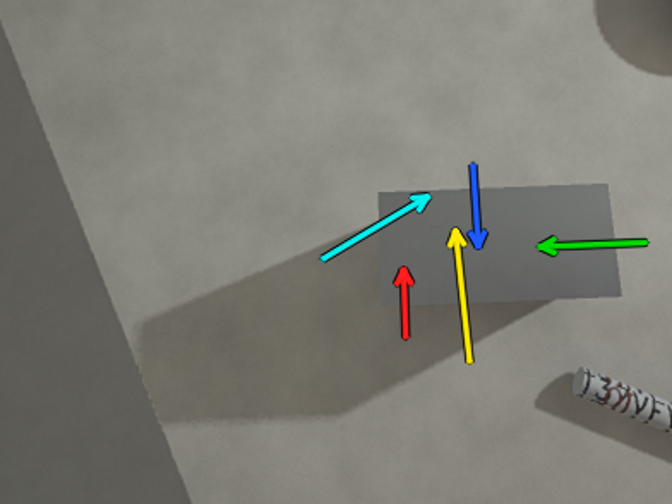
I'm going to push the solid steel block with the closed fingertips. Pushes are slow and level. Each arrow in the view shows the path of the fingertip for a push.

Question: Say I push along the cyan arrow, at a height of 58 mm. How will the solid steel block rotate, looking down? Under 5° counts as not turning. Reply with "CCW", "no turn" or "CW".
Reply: CW
